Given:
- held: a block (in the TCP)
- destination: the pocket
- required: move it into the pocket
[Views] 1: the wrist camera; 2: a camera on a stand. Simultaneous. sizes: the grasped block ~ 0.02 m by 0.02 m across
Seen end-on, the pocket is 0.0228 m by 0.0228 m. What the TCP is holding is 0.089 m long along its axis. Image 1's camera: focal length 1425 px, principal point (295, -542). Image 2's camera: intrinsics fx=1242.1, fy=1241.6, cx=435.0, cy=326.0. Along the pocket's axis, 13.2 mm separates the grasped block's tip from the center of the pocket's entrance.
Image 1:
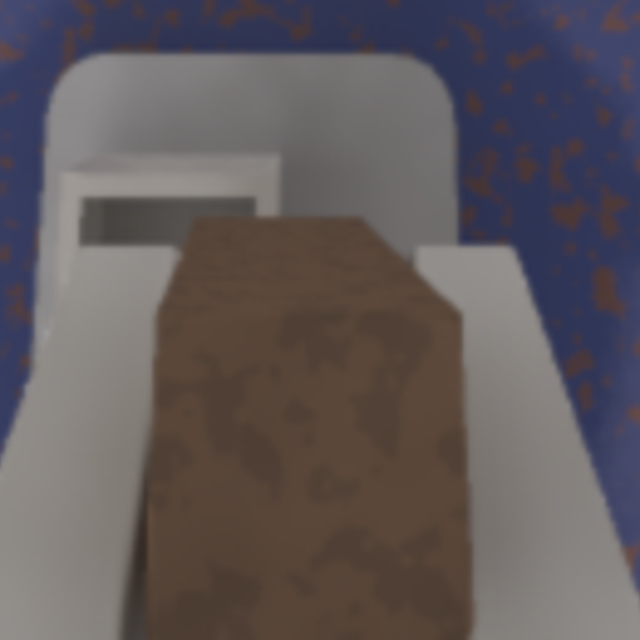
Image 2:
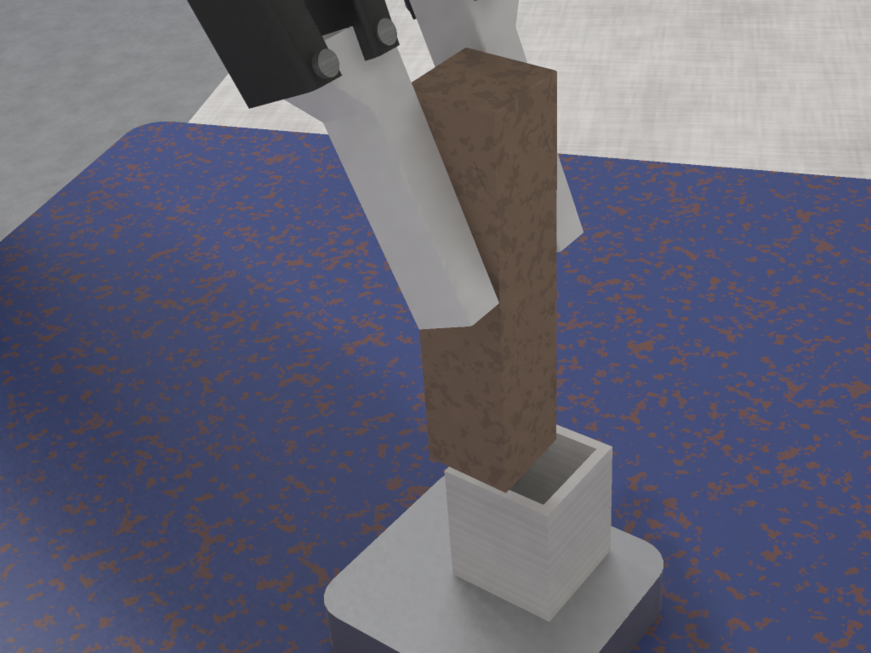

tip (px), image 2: (493, 449)
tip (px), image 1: (277, 311)
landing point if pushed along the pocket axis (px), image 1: (278, 293)
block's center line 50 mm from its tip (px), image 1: (290, 388)
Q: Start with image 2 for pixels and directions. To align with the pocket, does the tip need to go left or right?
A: right
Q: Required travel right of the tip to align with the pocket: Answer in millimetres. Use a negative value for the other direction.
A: 7.9
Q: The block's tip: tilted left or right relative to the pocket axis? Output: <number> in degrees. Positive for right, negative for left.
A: -1
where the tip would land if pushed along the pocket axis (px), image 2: (495, 494)
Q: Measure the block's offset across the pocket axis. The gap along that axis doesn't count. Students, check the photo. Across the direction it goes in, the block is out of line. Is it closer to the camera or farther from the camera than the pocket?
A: Closer
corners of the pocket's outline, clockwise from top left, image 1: (81, 196), (256, 197), (253, 404), (69, 403)
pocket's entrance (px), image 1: (165, 297)
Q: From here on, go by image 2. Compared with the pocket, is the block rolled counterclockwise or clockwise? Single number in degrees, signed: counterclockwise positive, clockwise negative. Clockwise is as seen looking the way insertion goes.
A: 0
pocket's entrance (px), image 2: (528, 458)
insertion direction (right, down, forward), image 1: [0.00, 0.38, 0.93]
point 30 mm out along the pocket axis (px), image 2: (525, 353)
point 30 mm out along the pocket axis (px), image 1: (141, 343)
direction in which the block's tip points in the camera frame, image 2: [0.06, 0.80, 0.60]
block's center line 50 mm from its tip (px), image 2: (485, 260)
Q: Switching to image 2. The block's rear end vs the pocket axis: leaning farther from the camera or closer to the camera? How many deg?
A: closer, 3°
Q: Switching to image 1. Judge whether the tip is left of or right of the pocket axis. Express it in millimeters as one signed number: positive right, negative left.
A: 14.3
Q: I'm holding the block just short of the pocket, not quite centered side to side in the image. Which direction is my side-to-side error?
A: Rightward.
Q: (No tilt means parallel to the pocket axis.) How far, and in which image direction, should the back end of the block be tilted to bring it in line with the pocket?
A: 2° to the left
